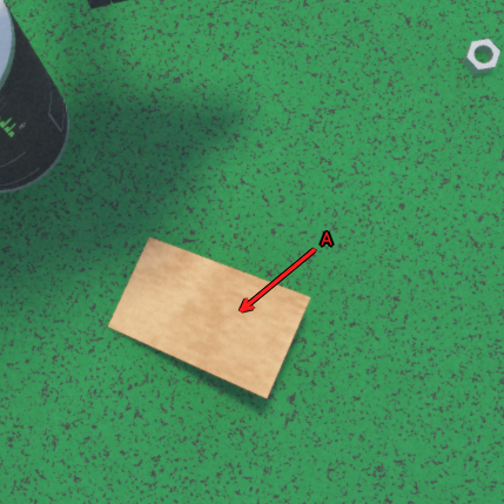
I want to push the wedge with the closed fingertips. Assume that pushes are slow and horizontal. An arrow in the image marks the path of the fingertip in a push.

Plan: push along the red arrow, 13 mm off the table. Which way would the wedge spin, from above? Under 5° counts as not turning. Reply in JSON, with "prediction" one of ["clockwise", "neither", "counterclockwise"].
{"prediction": "neither"}
